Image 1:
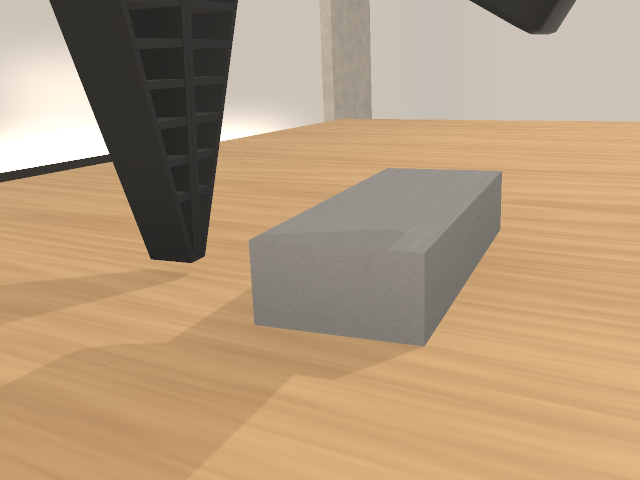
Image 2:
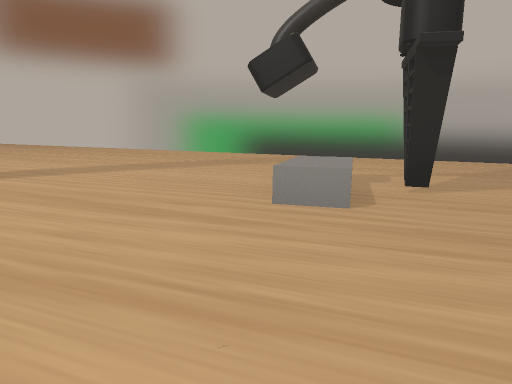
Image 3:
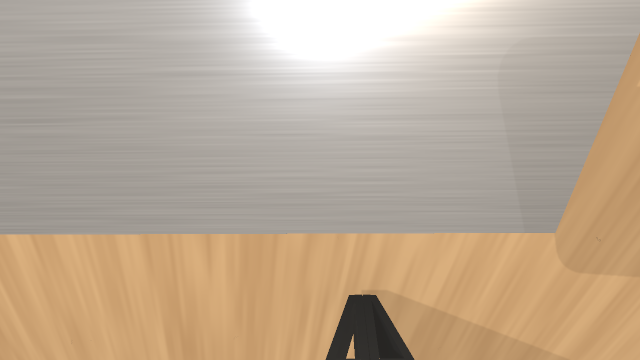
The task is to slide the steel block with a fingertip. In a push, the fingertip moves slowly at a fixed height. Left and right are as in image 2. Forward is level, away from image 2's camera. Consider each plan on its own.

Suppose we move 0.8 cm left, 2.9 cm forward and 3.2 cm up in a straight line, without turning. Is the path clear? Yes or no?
Yes

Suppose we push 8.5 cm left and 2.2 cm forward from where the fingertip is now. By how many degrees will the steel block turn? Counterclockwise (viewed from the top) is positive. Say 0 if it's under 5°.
40

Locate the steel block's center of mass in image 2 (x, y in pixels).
[319, 176]

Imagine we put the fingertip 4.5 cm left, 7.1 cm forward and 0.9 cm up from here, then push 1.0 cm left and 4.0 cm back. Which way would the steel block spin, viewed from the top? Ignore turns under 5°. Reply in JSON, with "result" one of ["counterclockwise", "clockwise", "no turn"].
{"result": "no turn"}

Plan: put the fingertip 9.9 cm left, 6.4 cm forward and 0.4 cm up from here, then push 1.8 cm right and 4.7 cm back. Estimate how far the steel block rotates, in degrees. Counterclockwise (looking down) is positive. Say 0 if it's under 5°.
-12

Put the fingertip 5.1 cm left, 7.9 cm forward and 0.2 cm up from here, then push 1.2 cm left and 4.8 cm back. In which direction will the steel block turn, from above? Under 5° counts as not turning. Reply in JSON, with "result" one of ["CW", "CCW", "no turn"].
{"result": "no turn"}
